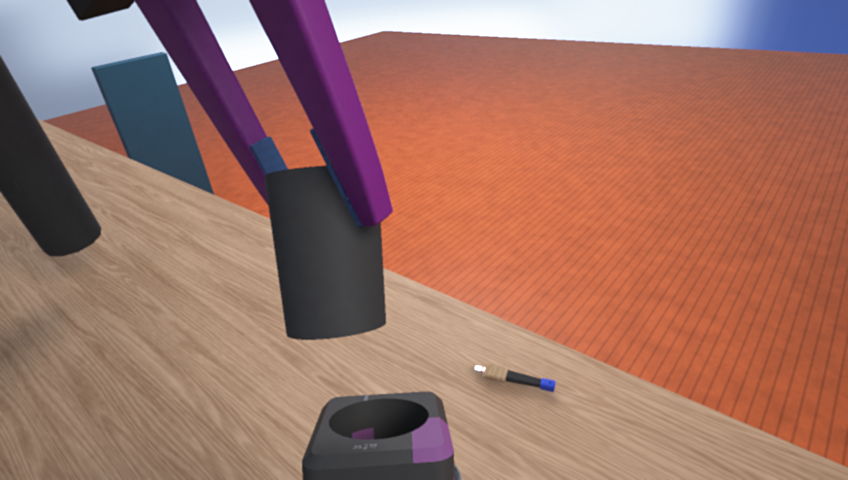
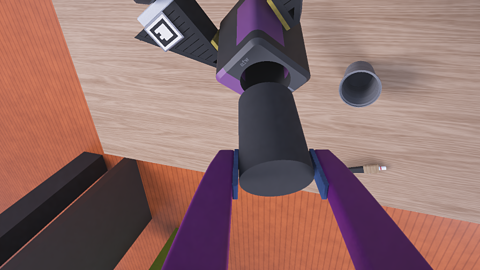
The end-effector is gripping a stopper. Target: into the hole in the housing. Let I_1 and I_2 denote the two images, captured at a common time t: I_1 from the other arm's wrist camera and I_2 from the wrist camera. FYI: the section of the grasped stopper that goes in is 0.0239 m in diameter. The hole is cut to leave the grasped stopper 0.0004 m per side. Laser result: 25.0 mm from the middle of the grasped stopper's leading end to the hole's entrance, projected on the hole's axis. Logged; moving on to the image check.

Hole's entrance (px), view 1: (379, 417)
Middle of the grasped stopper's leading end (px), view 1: (337, 327)
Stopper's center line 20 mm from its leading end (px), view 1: (328, 240)
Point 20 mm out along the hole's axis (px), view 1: (375, 337)
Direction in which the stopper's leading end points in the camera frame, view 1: [0.09, 1.00, 0.02]
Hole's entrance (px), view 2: (265, 81)
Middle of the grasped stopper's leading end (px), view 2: (265, 102)
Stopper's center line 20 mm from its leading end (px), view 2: (271, 142)
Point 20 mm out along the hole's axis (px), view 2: (267, 112)
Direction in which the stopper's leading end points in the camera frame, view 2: [-0.05, -0.80, 0.60]
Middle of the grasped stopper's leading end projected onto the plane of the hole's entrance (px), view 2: (263, 61)
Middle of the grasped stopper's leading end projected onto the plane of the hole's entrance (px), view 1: (342, 434)
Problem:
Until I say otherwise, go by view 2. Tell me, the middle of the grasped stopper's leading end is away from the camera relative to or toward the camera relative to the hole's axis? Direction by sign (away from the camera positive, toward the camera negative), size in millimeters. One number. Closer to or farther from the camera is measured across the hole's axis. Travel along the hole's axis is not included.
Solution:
-12.0
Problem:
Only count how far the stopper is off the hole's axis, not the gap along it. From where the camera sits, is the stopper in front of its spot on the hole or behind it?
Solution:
in front
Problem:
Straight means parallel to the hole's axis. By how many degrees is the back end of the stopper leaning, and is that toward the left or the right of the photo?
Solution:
3.4°, toward the right.
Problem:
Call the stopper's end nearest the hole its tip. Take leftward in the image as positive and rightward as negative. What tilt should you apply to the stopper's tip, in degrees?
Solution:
-3.4°
